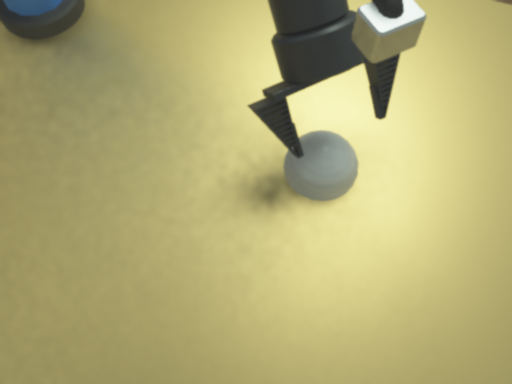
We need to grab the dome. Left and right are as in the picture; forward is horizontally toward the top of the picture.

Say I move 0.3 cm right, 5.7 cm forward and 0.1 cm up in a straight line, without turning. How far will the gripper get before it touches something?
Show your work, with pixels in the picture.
Path of the gripper's tip: (340, 136) to (339, 79)
Height above the table: 5.0 cm to 5.1 cm
Nothing is in the way.
Answer: All the way
